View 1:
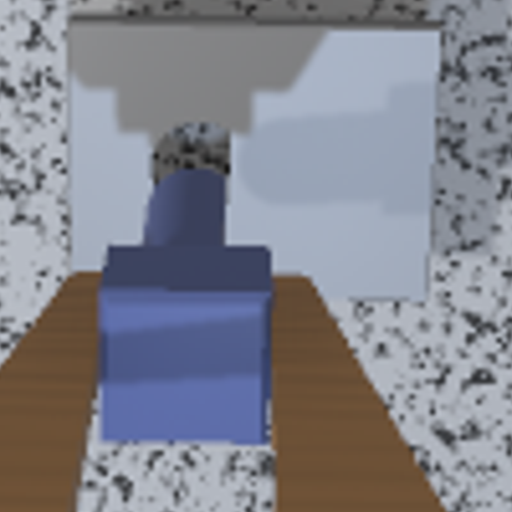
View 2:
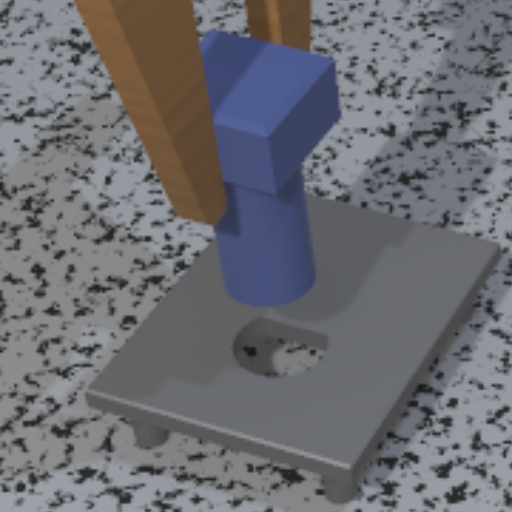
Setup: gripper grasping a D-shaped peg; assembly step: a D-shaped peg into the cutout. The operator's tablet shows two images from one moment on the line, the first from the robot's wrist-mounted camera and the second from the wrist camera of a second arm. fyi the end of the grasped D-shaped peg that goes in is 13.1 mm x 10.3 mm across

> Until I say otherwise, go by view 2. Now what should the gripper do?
It's lined up and straight, so guide it straight in.
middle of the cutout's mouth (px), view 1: x=199, y=167
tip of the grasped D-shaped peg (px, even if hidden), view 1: x=196, y=212
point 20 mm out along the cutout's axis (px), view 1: x=194, y=239
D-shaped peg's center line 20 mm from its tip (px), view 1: x=190, y=295
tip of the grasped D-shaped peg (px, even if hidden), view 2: x=270, y=279
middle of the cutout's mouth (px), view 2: x=280, y=344
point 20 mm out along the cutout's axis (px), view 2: x=263, y=240
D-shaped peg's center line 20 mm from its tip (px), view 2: x=252, y=168
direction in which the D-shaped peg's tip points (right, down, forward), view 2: [-0.04, 0.71, 0.70]
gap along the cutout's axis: 12.7 mm
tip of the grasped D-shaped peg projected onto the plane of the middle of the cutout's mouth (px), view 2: x=280, y=344
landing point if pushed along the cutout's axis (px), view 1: x=199, y=168
